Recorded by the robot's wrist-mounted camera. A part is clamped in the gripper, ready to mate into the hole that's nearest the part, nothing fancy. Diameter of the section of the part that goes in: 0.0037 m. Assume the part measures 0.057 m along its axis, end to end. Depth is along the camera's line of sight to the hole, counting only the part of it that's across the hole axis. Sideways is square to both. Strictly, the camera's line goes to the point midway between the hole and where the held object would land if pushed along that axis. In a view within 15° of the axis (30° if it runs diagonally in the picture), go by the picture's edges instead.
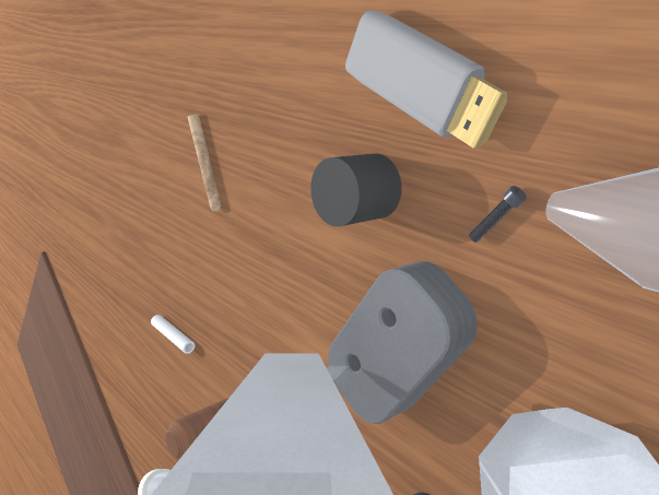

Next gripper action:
It's lined up and straight, so slide it straight in.
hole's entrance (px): [352, 363]
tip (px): [347, 366]
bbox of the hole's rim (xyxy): [346, 355, 359, 372]
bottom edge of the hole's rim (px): [356, 372]
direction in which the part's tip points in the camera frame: [0.75, -0.18, 0.64]
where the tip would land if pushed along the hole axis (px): [353, 363]
